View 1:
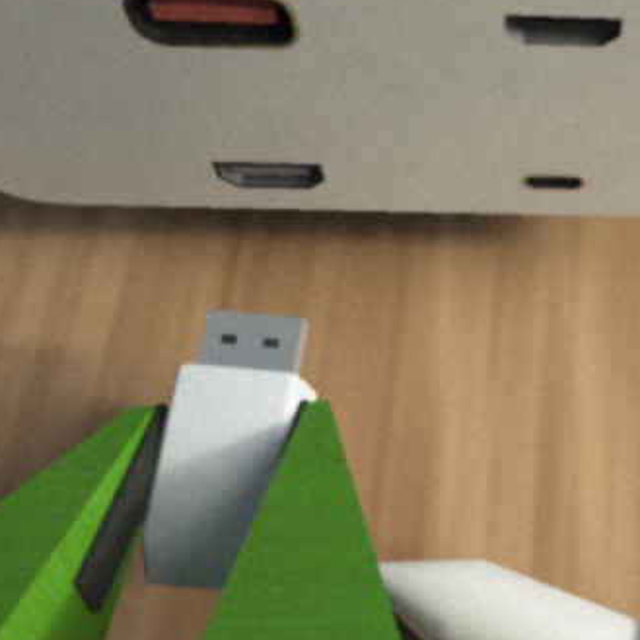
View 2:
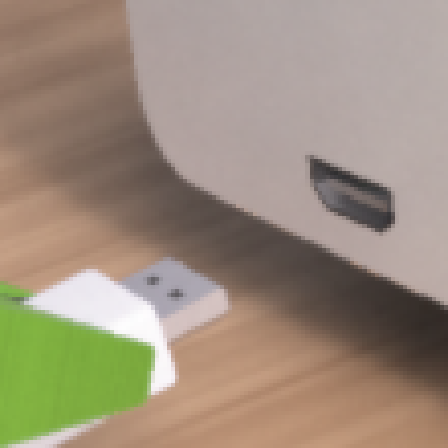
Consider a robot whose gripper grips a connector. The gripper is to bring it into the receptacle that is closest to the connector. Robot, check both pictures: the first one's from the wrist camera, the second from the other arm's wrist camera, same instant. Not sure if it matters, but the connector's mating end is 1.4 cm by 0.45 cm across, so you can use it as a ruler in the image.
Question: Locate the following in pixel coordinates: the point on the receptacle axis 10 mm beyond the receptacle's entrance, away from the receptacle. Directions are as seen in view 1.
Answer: (263, 232)
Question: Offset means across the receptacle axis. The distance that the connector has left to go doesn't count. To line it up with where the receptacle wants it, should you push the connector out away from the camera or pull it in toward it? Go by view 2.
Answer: Pull in
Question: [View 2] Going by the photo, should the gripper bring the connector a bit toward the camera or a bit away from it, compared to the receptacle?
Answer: A bit toward the camera, 1.5 mm.
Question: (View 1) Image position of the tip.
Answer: (261, 318)
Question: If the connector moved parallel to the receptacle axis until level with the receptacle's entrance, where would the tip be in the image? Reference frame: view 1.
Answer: (277, 189)
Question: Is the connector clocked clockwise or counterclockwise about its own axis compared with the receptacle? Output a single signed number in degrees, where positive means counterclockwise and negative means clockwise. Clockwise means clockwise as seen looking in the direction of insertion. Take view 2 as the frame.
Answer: 5.7
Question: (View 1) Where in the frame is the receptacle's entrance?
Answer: (271, 175)
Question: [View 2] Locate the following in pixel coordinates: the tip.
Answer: (202, 288)
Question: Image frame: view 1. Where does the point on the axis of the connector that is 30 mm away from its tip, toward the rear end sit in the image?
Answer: (220, 523)
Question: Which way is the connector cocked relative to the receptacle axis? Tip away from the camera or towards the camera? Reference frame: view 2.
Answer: towards
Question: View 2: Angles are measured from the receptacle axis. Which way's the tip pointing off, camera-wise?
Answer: Toward the camera.
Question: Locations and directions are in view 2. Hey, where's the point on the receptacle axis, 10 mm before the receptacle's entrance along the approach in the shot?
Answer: (284, 224)
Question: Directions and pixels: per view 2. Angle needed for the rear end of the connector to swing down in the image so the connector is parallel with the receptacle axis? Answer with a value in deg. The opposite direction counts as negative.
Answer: -4.4
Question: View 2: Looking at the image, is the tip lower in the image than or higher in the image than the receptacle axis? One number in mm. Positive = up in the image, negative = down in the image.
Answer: -3.1
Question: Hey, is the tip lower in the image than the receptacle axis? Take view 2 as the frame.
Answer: yes
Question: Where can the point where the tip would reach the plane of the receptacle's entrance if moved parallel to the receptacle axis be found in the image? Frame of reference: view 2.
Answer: (355, 224)
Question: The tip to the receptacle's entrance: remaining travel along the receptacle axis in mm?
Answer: 22.3 mm
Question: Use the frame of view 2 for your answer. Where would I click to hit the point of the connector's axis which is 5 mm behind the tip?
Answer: (164, 307)
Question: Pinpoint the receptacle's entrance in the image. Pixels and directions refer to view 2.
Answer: (351, 196)
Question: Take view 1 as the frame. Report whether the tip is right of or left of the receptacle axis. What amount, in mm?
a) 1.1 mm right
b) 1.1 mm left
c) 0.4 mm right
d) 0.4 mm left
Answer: a
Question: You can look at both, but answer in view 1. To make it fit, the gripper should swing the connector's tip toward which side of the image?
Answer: Left
